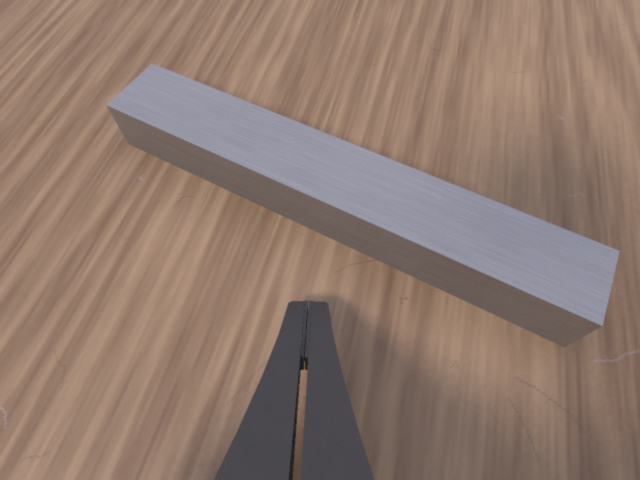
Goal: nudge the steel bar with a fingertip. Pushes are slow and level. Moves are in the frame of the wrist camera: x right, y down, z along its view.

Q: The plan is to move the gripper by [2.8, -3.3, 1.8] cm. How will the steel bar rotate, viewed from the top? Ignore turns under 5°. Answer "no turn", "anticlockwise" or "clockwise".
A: anticlockwise

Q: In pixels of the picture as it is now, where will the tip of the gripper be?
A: [394, 199]

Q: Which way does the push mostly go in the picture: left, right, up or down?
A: up
